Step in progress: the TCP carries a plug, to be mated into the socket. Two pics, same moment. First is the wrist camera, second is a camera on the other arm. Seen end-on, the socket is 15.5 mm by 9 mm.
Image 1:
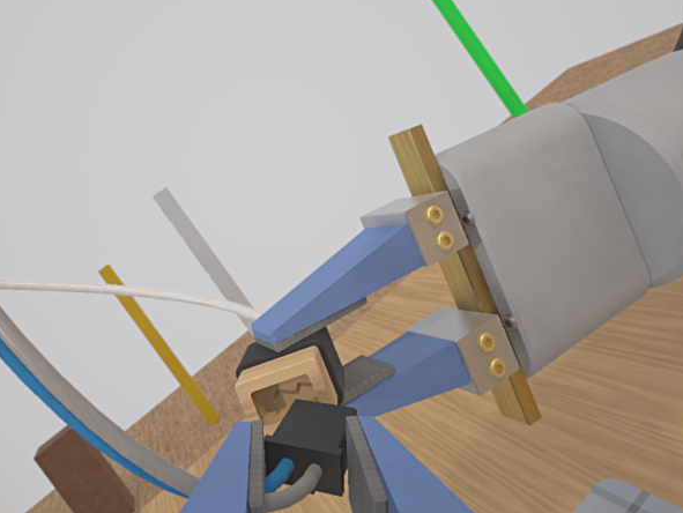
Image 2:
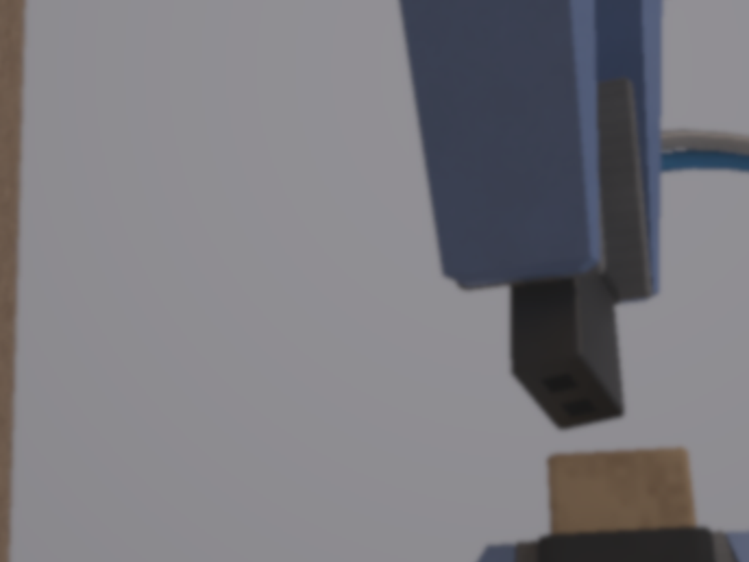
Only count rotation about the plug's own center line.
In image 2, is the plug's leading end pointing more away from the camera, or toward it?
Toward
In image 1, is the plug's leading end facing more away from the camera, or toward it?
Away
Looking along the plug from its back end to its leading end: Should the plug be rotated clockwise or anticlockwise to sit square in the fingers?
Clockwise
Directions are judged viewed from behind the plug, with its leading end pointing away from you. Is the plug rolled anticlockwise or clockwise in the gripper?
Anticlockwise
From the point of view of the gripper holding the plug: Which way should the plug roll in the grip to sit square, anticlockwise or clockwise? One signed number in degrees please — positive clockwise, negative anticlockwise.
2
